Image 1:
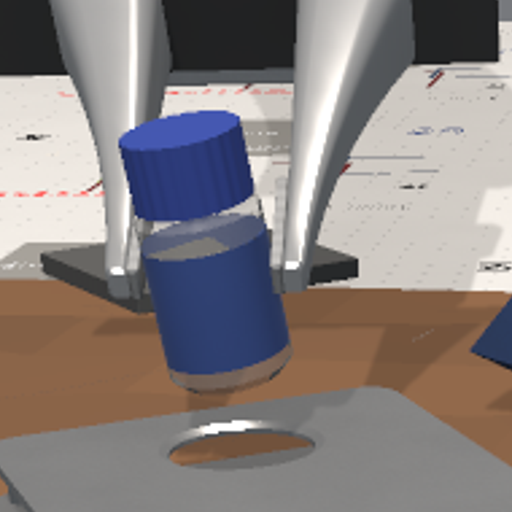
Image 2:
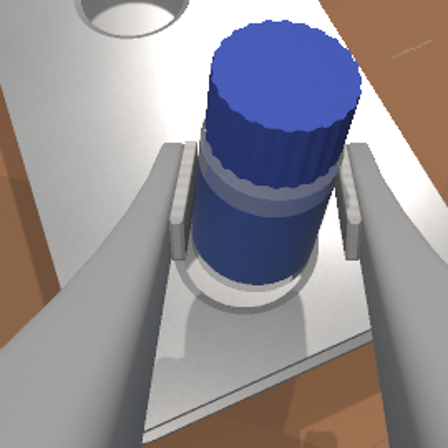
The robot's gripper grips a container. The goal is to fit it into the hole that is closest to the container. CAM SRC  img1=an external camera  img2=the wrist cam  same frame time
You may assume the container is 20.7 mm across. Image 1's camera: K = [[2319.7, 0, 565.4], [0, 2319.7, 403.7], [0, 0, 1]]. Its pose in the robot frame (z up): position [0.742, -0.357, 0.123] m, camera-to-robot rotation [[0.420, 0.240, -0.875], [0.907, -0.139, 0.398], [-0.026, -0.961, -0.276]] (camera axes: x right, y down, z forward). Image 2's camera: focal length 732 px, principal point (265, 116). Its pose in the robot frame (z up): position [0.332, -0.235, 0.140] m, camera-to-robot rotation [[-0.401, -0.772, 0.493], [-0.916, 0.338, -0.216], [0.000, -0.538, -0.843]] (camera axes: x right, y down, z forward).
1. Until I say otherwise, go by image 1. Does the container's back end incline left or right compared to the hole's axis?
left
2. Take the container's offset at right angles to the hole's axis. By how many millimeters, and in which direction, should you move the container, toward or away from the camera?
4.7 mm toward the camera
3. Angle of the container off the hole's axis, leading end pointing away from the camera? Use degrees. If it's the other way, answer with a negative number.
7
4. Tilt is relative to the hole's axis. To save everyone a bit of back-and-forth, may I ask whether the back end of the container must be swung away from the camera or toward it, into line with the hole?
Away
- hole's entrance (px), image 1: (241, 444)
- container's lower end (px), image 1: (233, 374)
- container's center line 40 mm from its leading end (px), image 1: (182, 146)
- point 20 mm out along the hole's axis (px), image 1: (234, 327)
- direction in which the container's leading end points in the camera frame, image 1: [0.15, 0.91, 0.40]
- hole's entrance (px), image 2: (245, 242)
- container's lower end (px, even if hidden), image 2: (251, 242)
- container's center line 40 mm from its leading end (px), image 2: (284, 86)
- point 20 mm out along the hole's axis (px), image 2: (243, 194)
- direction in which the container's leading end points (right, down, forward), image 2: [-0.12, 0.64, 0.76]
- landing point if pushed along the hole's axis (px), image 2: (252, 265)
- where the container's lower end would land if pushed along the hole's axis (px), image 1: (237, 436)
